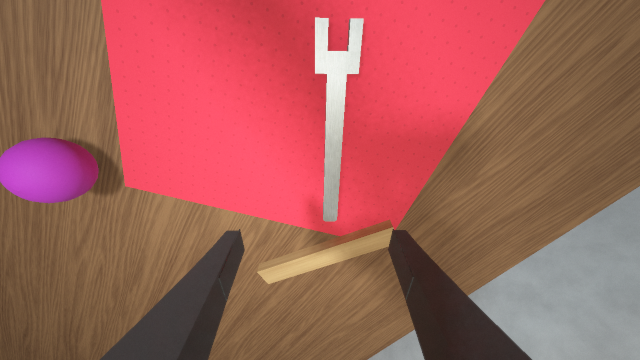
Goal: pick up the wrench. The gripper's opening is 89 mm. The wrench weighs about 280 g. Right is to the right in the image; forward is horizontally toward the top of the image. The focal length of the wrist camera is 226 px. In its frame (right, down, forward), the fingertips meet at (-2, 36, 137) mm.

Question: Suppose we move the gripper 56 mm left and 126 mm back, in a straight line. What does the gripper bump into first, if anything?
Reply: Nothing

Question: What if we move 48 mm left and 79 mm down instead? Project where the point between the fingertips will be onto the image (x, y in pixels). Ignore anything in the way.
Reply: (264, 175)

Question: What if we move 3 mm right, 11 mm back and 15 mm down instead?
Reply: (321, 235)

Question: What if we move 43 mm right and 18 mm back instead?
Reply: (384, 259)

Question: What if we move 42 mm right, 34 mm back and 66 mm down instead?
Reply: (361, 213)

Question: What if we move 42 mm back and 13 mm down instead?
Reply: (317, 267)

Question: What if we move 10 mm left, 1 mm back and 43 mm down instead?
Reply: (304, 199)

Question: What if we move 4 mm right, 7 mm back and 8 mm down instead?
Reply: (322, 238)

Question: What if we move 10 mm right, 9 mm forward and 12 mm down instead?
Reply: (332, 215)
